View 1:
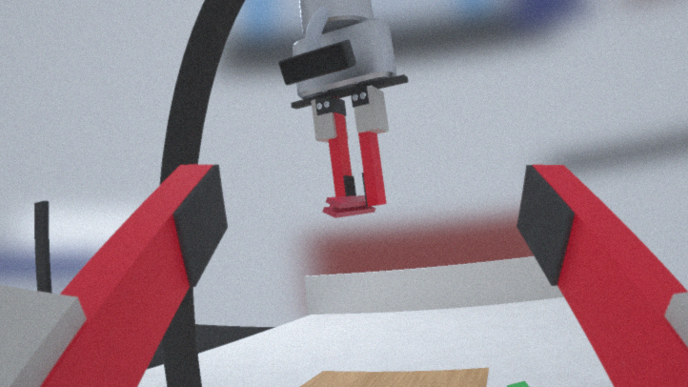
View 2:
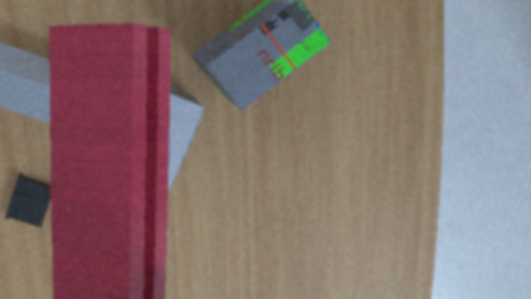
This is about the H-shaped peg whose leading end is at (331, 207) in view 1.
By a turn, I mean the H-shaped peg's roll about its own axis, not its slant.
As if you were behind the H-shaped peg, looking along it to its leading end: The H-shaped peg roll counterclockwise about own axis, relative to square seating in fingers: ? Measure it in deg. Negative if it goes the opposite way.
28
